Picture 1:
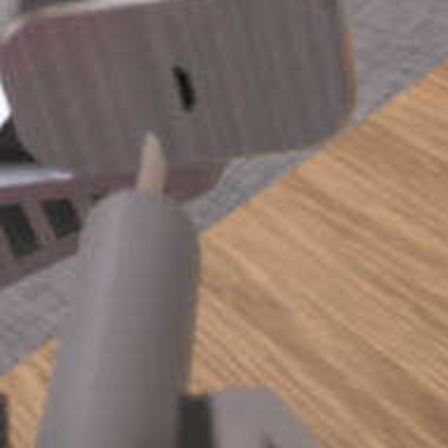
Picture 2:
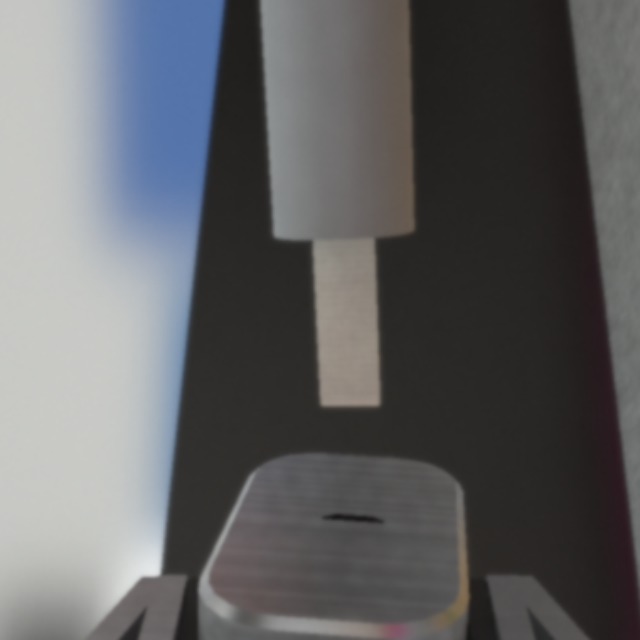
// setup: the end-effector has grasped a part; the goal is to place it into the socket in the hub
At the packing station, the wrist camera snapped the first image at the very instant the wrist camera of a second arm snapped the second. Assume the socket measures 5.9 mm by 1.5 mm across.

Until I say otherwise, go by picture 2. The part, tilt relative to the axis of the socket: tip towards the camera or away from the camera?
Towards

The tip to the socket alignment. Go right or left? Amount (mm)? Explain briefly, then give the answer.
Tip at (350, 404), socket at (353, 518)
Gap along the axis ≈ 11.7 mm
Pushed straight in, it lands at (346, 525)
Its miss has a component of 7.0 px left
Scale that way ≈ 10.72 px/mm
Offset = 7.0 / 10.72 = 0.7 mm
Answer: Right, 0.7 mm

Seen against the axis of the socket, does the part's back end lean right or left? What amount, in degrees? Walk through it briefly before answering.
Tip at (350, 404)
30 mm back along its center line: (336, 53)
If it were straight, that would be at (363, 53)
The difference has a component of 27.5 px left
At about 12.23 px/mm, that's 27.5 / 12.23 = 2.2 mm
Its back end leans asin(2.2 / 30) = 4° that way, so its tip points right
Answer: Left, 4°

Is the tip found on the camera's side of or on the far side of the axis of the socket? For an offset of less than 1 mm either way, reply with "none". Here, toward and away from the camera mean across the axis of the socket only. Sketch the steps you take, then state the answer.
Picture 2: tip at (350, 404), socket at (353, 518)
Picture 1: tip at (157, 153), socket at (185, 88)
Let g be the gap along the axis, d the offset away from picture 2's camera, and s the offset to the right in picture 2
s ≈ -0.7 mm
In picture 2 it looks 10.0 mm out along the axis: 0.91 g + 0.41 d = 10.0
In picture 1 it looks -1.8 mm across the axis (right is positive): 0.92 d + 0.4 s = -1.8
Solving: g = 11.7 mm, d = -1.7 mm
Answer: Camera's side
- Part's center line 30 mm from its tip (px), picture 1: (125, 354)
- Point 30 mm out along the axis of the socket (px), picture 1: (157, 281)
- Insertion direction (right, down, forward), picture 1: [0.13, -0.55, 0.82]
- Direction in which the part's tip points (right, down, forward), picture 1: [0.12, -0.48, 0.87]
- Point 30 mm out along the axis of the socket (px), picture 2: (366, 196)
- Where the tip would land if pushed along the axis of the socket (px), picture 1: (168, 86)

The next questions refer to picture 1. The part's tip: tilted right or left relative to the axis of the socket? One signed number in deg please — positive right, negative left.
0
